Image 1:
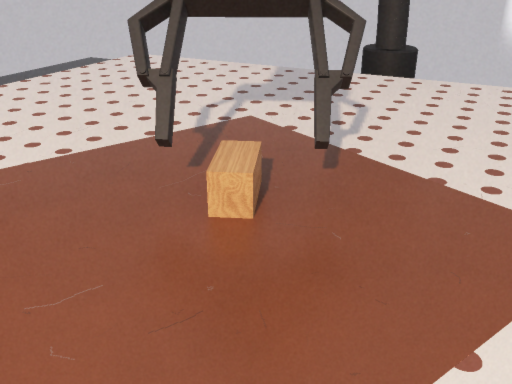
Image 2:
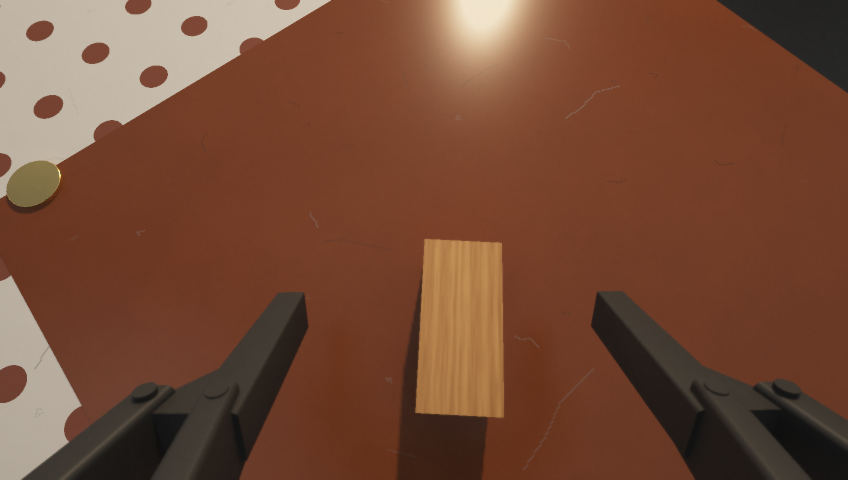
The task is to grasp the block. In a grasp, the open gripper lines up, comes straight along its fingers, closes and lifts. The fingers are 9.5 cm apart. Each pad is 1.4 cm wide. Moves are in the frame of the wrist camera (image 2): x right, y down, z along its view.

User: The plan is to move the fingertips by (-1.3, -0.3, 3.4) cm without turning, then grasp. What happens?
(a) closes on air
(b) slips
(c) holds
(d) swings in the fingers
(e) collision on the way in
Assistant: c

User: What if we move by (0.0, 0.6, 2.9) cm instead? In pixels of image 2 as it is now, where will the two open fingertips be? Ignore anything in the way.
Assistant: (327, 312) and (563, 311)

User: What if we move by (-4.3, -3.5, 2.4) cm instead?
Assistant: (213, 209) and (456, 209)

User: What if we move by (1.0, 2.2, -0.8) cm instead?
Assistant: (329, 386) and (636, 384)

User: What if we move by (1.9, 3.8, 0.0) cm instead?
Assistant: (365, 424) and (652, 422)

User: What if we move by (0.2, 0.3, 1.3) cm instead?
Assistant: (321, 312) and (582, 311)
